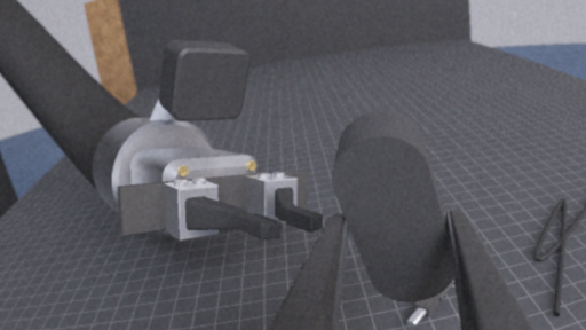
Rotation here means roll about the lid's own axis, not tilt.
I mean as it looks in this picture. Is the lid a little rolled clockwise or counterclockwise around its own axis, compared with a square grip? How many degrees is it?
14 deg counterclockwise
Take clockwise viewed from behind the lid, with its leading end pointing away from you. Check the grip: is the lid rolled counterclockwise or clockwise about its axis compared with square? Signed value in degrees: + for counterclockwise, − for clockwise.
14
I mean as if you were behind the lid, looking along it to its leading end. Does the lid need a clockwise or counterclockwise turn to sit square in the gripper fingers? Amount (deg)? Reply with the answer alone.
14 deg clockwise
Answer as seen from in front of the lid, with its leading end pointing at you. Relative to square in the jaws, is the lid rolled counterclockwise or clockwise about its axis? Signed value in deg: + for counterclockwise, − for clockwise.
-14
